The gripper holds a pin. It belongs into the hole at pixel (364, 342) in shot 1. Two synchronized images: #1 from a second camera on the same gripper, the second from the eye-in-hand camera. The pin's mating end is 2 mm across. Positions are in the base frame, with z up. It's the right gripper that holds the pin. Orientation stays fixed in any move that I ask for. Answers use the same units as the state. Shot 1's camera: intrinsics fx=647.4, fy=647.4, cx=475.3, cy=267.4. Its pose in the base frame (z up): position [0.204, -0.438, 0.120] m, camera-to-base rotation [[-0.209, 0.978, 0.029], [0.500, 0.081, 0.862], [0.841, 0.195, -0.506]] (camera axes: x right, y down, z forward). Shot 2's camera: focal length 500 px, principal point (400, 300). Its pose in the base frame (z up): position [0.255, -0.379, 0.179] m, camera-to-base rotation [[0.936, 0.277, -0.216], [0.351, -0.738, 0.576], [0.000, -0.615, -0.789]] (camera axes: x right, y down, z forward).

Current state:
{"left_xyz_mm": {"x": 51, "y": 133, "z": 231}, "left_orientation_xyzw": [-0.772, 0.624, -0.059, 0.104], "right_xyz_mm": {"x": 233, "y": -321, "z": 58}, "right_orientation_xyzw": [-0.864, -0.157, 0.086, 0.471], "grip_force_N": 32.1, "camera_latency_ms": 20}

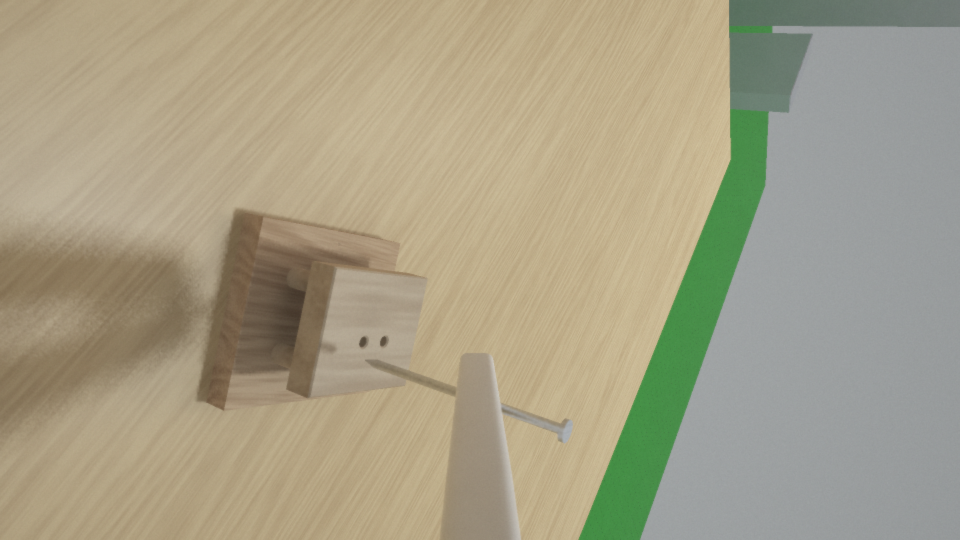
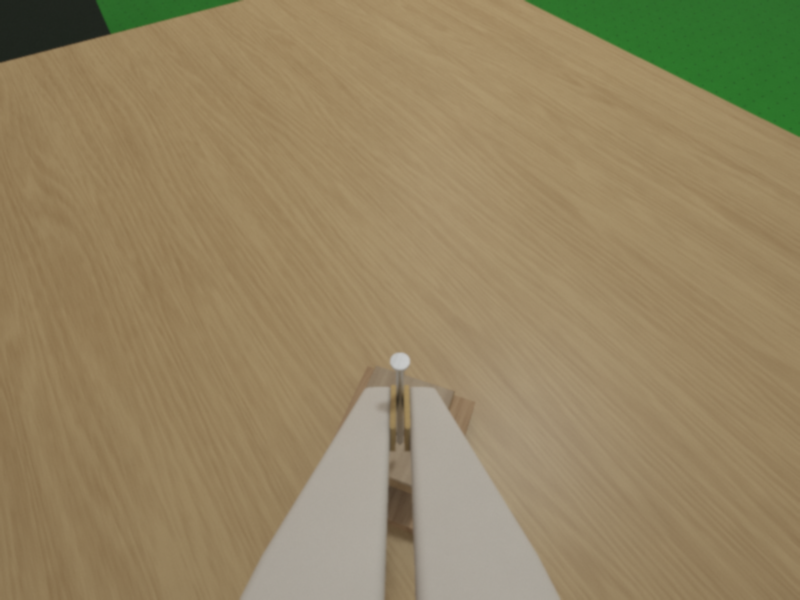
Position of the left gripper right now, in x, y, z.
{"x": 51, "y": 133, "z": 231}

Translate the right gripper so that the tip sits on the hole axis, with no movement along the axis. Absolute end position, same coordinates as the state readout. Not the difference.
{"x": 231, "y": -315, "z": 58}

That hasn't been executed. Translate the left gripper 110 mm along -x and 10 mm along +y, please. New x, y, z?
{"x": -59, "y": 143, "z": 231}
